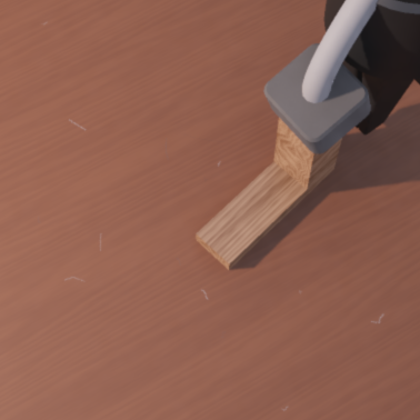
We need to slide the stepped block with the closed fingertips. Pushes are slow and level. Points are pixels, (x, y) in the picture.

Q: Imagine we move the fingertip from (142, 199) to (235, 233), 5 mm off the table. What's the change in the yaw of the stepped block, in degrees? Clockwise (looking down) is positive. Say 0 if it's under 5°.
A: -25

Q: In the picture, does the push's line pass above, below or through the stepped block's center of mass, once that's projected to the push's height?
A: Below it

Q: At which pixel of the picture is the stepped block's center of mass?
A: (292, 163)

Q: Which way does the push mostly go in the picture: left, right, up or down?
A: right
